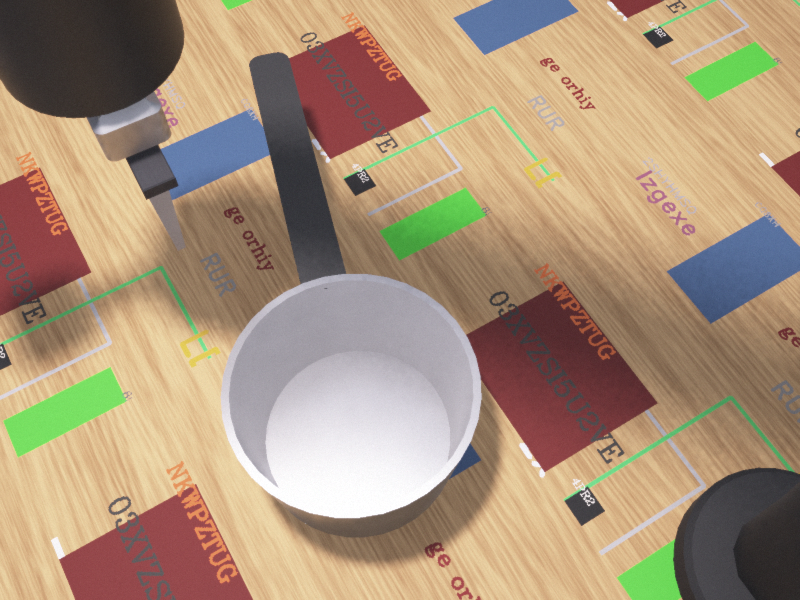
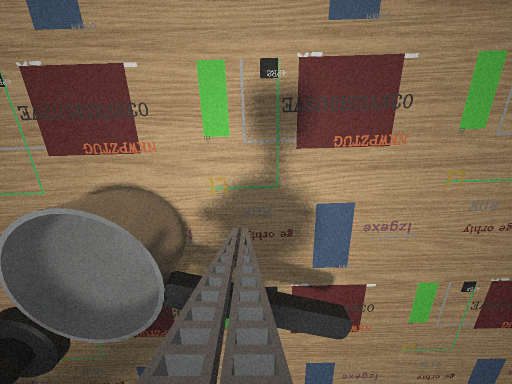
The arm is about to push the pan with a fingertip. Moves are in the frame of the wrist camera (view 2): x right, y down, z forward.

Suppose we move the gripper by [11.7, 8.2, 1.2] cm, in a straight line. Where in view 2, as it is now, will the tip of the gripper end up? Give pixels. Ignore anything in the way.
[400, 339]

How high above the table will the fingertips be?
7.7 cm

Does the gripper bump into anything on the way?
No

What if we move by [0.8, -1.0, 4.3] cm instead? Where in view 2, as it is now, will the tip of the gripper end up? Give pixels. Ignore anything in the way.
[253, 210]

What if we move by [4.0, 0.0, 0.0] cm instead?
[299, 230]

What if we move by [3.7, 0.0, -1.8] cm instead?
[300, 236]

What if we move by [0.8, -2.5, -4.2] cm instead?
[249, 193]

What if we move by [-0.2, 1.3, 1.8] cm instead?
[238, 243]

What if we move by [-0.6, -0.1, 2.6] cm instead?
[235, 223]

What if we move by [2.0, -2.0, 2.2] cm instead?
[268, 199]
